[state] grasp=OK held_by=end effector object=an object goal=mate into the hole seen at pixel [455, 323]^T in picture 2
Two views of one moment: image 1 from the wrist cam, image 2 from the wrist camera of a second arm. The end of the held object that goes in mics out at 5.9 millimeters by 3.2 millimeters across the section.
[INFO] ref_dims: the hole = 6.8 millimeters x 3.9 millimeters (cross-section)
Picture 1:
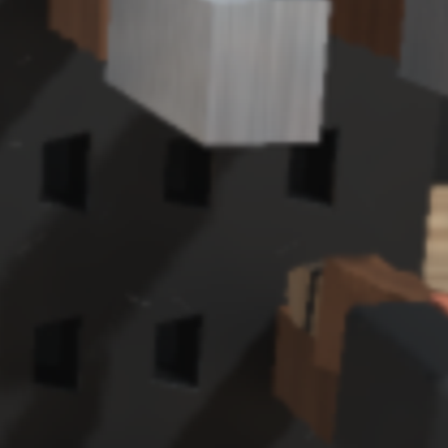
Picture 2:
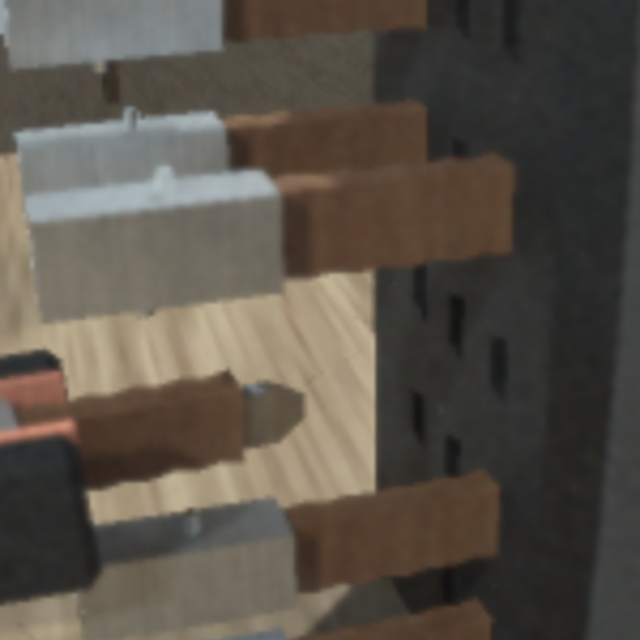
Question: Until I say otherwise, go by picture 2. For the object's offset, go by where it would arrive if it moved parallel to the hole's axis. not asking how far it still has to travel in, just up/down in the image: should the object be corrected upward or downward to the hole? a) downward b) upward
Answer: b

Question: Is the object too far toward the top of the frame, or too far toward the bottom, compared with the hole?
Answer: Too far toward the bottom

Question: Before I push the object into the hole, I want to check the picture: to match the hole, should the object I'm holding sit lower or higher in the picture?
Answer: higher

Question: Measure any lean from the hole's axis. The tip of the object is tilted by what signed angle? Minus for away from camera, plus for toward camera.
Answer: -6.1°

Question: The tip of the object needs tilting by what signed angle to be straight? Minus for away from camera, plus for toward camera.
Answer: +6.1°

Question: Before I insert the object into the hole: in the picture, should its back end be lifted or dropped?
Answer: Lifted
